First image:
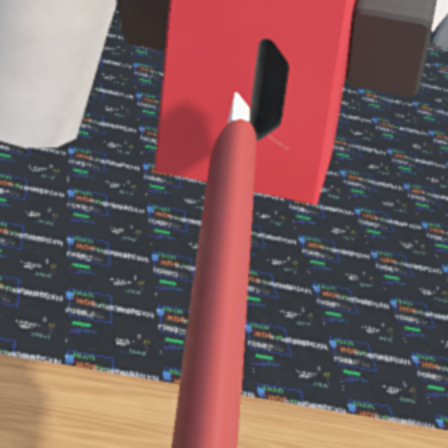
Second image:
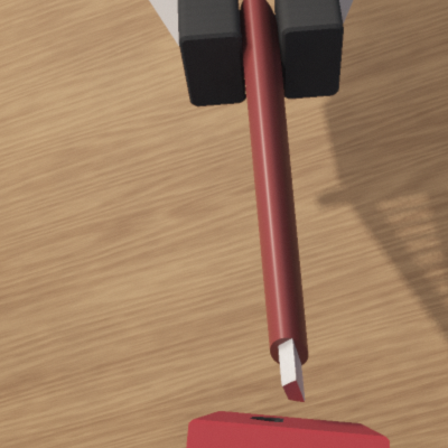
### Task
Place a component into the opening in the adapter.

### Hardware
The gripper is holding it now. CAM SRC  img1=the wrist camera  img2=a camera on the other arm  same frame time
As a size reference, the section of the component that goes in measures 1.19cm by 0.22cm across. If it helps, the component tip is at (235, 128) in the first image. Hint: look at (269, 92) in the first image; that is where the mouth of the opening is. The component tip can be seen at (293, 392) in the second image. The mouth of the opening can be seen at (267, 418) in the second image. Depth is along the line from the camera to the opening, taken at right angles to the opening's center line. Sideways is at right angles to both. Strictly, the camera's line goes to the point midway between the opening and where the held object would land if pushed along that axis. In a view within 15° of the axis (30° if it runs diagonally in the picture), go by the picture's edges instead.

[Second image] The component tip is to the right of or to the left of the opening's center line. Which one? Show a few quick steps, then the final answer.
Tip at (293, 392), opening at (267, 418)
Gap along the axis ≈ 3.6 mm
Pushed straight in, it lands at (291, 419)
Its miss has a component of 23.7 px to the right
Scale that way ≈ 7.65 px/mm
Offset = 23.7 / 7.65 = 3.1 mm
Answer: Right

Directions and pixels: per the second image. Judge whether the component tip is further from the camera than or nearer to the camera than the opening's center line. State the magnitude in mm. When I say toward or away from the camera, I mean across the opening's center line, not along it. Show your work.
The second image: tip at (293, 392), opening at (267, 418)
The first image: tip at (235, 128), opening at (269, 92)
Let g be the gap along the axis, d the offset away from the second image's camera, and s the offset to the right in the second image
s ≈ 3.1 mm
In the second image it looks 3.7 mm out along the axis: 1.0 g + 0.04 d = 3.7
In the first image it looks 5.6 mm out along the axis: 0.44 g + 0.87 d + 0.24 s = 5.6
Solving: g = 3.5 mm, d = 3.8 mm
Answer: 3.8 mm further

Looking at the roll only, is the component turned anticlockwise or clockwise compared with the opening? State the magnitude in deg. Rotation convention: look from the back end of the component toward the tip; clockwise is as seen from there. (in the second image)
6° clockwise

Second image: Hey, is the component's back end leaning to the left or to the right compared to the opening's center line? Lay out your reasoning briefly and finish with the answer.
Tip at (293, 392)
50 mm back along its center line: (265, 92)
If it were straight, that would be at (318, 45)
The difference has a component of 51.3 px to the left
At about 6.43 px/mm, that's 51.3 / 6.43 = 8.0 mm
Its back end leans asin(8.0 / 50) = 9° that way, so its tip points to the right
Answer: Left

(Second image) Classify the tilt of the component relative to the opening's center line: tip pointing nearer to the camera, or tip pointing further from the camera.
Nearer

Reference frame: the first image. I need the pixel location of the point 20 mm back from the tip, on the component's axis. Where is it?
(222, 253)

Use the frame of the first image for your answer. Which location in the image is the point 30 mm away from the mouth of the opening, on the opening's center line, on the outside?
(214, 213)

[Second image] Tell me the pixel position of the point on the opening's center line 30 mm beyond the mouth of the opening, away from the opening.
(285, 192)

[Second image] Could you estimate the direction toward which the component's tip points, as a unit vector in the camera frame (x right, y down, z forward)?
[0.07, 0.88, -0.47]

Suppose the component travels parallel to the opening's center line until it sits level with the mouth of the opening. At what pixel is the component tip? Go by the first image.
(241, 115)
